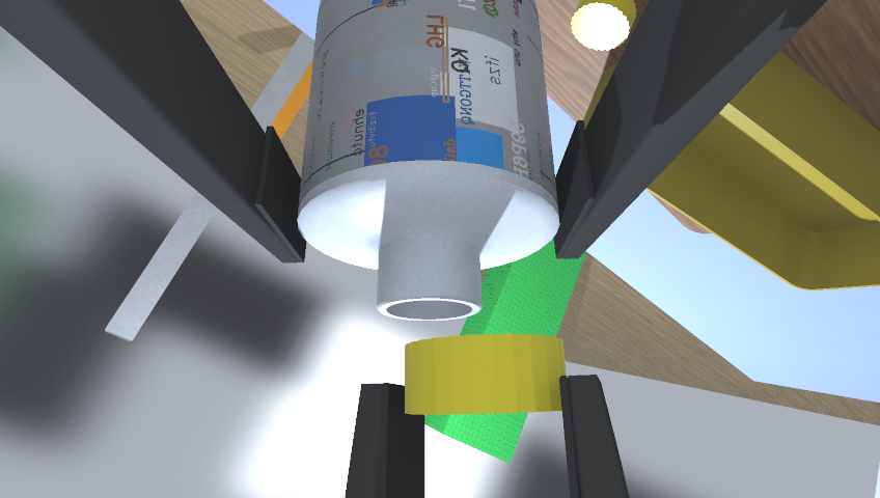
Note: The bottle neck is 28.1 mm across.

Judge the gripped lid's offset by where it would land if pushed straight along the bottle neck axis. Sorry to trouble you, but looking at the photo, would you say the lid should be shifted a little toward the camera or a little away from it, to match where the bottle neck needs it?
away
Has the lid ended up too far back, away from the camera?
No
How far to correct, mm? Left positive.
12.9 mm
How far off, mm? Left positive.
-12.9 mm
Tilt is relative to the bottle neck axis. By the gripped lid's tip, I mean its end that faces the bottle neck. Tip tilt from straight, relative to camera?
2° toward the camera.
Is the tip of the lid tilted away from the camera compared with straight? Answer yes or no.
no
